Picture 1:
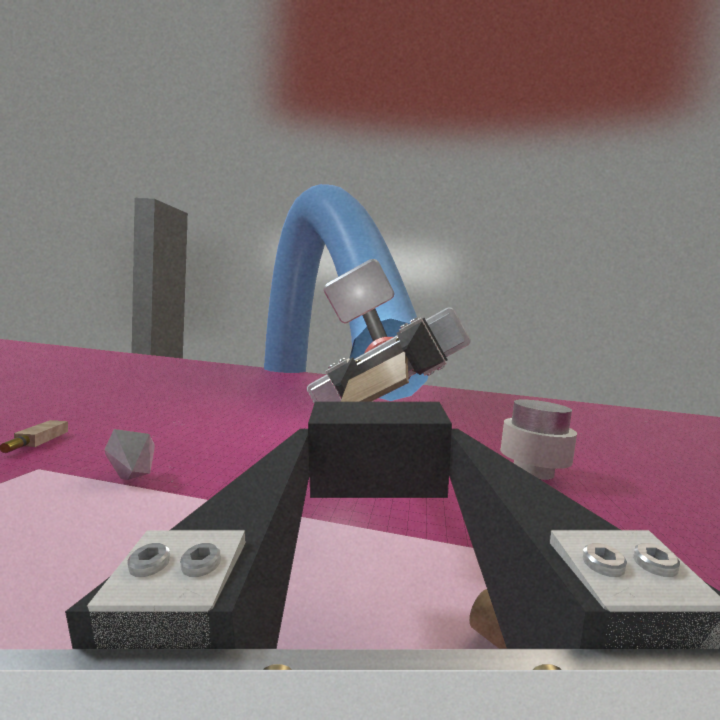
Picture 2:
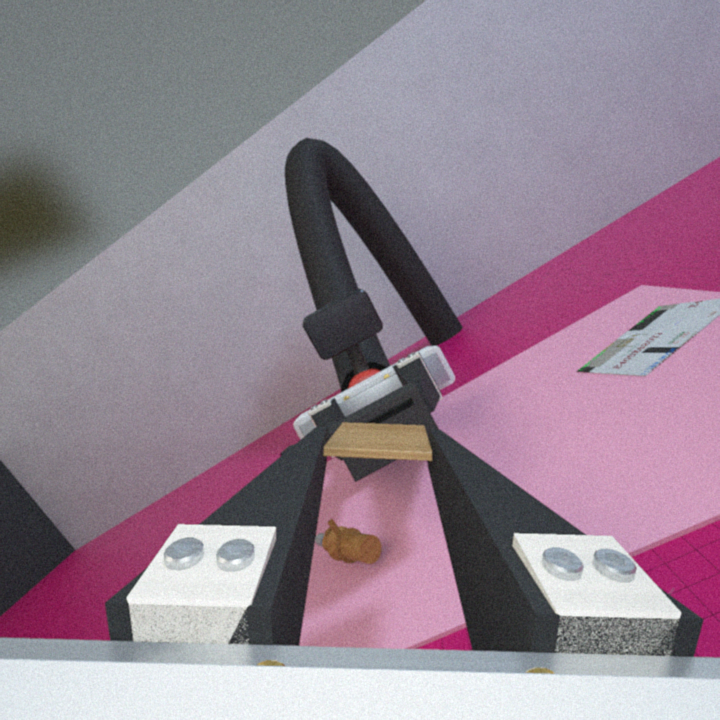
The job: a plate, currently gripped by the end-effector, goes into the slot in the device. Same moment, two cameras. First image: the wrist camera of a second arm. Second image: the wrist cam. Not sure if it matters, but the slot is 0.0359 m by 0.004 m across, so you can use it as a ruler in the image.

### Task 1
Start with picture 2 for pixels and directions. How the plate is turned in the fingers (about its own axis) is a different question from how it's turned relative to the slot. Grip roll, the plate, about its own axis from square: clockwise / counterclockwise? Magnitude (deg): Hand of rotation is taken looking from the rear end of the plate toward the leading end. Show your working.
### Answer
Across its leading end, its midline runs from (342, 425) to (423, 428)
Square in the fingers, that would run from (342, 425) to (423, 428)
So it's rolled about 0°
Answer: 0 degrees

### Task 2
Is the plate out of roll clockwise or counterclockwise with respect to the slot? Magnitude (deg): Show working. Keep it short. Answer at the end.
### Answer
Across its leading end, its midline runs from (342, 425) to (423, 428)
Matched to the slot, that would run from (347, 445) to (419, 408)
So it's rolled about 29° clockwise
Answer: Clockwise, 29 degrees

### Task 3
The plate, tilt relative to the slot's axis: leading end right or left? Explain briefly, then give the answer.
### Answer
Leading end at (382, 427)
30 mm back along its center line: (379, 443)
If it were straight, that would be at (388, 442)
The difference has a component of 8.6 px left
At about 2.81 px/mm, that's 8.6 / 2.81 = 3.1 mm
Its rear end leans asin(3.1 / 30) = 6° that way, so its leading end points right
Answer: Right

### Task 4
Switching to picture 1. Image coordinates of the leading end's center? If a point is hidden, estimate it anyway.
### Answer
(372, 398)

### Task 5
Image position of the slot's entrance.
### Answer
(373, 415)

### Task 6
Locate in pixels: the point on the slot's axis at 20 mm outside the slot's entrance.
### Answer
(372, 398)

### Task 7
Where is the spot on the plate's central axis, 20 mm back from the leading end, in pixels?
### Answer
(374, 383)

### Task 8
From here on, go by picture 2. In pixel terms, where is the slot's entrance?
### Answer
(380, 418)

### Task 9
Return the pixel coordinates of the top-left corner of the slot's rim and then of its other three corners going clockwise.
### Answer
(345, 432), (411, 397), (415, 404), (349, 439)

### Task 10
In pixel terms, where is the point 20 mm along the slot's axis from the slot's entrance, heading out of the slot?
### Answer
(382, 426)

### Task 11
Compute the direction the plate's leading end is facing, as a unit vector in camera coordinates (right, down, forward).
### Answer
[0.10, -0.03, 0.99]

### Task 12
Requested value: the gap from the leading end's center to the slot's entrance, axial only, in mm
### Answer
21.2 mm

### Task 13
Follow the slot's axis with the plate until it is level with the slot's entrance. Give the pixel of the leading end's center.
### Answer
(380, 418)

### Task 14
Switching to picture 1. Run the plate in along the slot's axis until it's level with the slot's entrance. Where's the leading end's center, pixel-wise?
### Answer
(373, 415)
